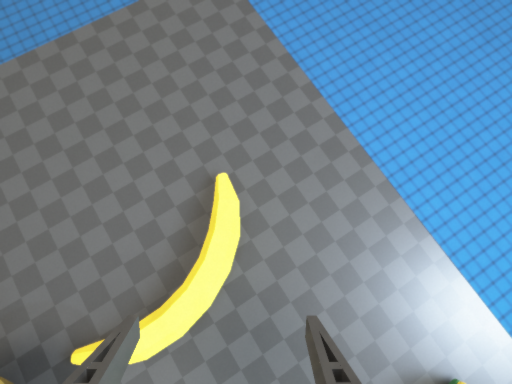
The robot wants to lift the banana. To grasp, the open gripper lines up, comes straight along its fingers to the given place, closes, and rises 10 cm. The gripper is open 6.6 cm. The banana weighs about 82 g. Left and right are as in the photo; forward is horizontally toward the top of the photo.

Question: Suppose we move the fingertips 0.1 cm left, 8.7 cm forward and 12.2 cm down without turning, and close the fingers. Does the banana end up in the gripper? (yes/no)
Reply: no

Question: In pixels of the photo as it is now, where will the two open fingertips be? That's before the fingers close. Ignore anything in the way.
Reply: [196, 194] and [275, 194]

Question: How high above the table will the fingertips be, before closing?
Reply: 2.9 cm

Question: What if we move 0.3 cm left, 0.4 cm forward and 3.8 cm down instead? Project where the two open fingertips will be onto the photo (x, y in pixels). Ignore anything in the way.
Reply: [158, 307] and [286, 308]

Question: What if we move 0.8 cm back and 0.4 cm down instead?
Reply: [141, 345] and [304, 346]

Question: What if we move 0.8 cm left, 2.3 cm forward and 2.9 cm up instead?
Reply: [91, 264] and [293, 265]

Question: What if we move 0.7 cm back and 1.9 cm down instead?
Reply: [152, 336] and [298, 336]

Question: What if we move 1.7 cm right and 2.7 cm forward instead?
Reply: [187, 256] and [344, 257]

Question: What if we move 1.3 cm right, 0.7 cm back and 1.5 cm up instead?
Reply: [162, 352] and [352, 353]

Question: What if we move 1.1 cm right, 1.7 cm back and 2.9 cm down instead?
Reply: [180, 355] and [319, 355]

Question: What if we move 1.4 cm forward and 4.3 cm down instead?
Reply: [168, 286] and [290, 286]
